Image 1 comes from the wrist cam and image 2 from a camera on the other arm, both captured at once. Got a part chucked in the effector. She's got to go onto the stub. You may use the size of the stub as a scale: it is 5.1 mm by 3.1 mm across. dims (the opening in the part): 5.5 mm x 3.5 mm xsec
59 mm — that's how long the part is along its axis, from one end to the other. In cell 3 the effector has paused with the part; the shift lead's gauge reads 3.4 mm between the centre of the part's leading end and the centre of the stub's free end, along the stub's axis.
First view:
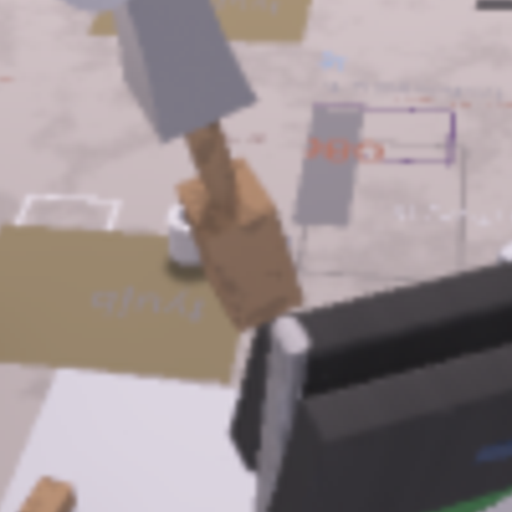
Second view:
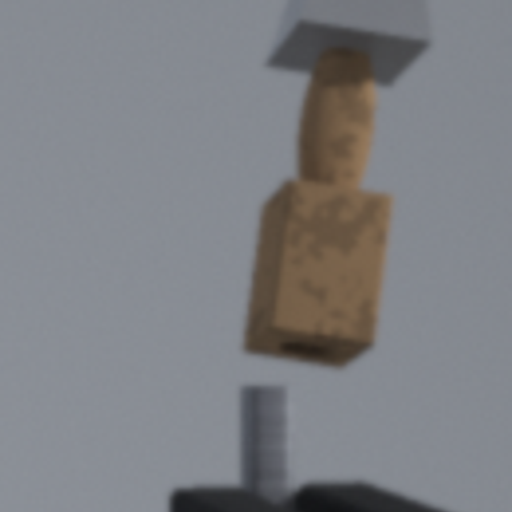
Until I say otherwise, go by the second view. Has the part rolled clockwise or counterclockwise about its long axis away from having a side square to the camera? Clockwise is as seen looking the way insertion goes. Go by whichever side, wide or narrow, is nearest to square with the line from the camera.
counterclockwise
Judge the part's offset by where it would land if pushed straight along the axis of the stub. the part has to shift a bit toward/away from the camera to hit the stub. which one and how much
toward, 3.9 mm
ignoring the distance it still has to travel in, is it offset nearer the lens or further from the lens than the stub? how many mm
further from the lens, 3.9 mm
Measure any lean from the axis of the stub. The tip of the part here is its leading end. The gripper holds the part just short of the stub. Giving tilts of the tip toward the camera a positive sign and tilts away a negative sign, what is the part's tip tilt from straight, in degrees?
+15.8°
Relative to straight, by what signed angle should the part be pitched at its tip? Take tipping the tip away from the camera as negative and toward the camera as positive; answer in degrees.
-15.8°
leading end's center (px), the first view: (255, 291)
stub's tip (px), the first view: (290, 334)
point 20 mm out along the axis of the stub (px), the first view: (304, 221)
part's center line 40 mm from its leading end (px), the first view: (165, 19)
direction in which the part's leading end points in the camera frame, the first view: [0.27, 0.76, 0.59]
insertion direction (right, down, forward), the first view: [0.00, 0.71, 0.70]
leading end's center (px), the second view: (306, 349)
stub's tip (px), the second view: (267, 385)
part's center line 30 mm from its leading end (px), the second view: (345, 61)
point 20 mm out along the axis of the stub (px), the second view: (267, 175)
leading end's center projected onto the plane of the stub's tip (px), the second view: (306, 385)
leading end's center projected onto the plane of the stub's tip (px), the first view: (254, 309)
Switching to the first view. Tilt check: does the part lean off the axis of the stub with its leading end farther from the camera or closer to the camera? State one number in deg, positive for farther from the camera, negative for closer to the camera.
-4.2
